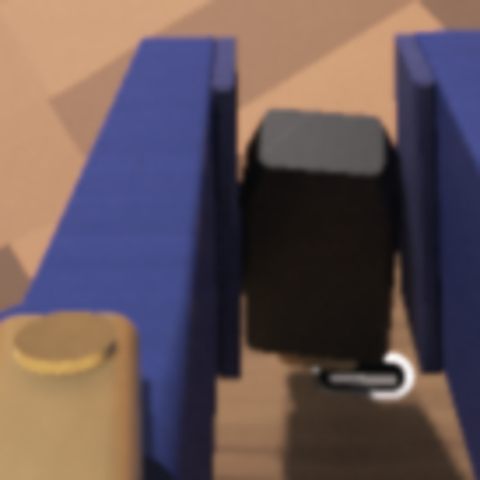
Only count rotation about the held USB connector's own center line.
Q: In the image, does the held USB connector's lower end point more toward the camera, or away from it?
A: Away

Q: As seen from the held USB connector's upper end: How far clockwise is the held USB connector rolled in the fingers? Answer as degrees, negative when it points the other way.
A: 7

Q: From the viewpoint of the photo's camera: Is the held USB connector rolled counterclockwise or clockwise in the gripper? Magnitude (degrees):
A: 7 degrees clockwise
